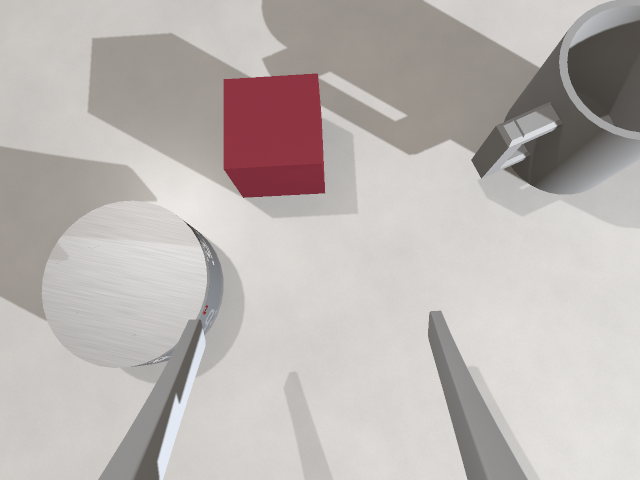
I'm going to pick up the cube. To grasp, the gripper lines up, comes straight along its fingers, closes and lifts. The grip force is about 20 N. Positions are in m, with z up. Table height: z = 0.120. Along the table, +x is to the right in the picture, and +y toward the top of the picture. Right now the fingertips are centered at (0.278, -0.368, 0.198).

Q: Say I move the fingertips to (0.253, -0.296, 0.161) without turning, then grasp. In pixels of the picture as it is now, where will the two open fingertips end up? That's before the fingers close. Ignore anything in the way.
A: (183, 189) and (359, 182)

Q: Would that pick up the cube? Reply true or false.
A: false
